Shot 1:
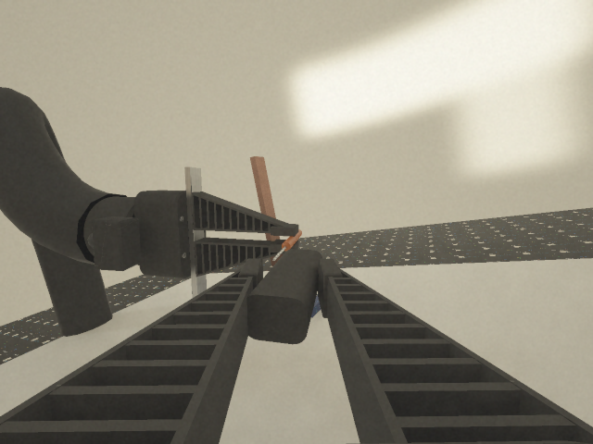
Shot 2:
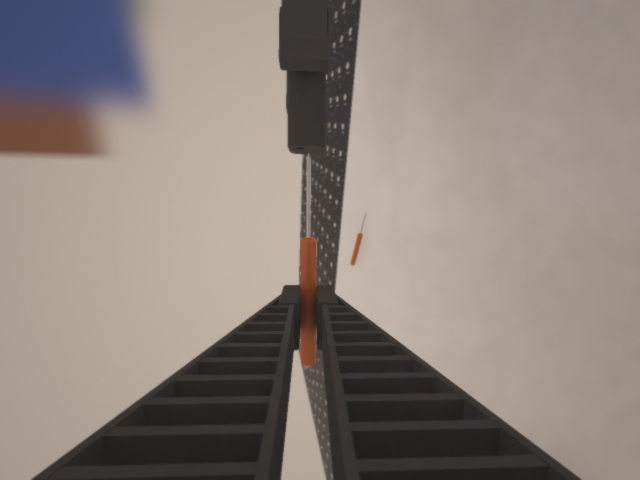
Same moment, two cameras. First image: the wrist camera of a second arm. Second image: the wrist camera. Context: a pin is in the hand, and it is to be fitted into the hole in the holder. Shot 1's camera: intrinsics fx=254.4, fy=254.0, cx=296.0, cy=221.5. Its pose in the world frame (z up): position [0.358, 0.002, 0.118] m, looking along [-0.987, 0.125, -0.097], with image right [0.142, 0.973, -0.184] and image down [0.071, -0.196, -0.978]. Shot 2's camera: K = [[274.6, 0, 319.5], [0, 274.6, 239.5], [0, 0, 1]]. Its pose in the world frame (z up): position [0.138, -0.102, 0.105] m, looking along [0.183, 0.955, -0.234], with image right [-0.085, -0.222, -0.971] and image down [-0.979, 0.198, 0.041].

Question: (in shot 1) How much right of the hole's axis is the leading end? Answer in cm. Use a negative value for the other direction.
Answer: -1.58

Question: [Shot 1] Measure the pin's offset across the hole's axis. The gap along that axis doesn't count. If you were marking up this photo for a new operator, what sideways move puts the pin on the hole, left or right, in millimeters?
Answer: Right, 15.8 mm

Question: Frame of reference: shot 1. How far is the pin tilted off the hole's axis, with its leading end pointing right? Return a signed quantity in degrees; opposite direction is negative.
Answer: 0

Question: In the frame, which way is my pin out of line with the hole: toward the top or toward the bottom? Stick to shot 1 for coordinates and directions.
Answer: bottom

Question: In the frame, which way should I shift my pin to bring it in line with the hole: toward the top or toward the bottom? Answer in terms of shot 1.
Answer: top

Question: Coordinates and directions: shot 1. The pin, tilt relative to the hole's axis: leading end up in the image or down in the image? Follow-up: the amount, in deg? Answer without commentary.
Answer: 0°

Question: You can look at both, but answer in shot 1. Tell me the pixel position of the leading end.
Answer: [272, 260]

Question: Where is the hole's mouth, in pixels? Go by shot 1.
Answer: [295, 258]

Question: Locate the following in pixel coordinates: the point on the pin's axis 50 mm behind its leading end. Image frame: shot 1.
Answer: [289, 243]

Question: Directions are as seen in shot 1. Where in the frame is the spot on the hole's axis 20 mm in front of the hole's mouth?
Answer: [301, 249]

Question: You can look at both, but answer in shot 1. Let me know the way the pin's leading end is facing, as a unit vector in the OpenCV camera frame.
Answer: [-0.18, 0.15, -0.97]

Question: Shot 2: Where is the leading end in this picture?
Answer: [308, 153]

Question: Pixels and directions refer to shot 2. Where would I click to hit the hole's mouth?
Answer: [299, 148]

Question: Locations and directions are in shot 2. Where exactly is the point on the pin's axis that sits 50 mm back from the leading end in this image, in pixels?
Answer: [308, 267]

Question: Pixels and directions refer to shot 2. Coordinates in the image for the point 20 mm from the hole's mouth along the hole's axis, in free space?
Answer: [299, 190]

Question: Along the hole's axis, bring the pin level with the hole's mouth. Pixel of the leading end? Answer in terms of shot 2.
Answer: [308, 141]

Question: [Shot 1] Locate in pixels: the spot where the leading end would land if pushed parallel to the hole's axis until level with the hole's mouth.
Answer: [270, 263]

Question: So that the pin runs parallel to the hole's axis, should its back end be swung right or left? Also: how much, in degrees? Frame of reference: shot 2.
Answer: 0°
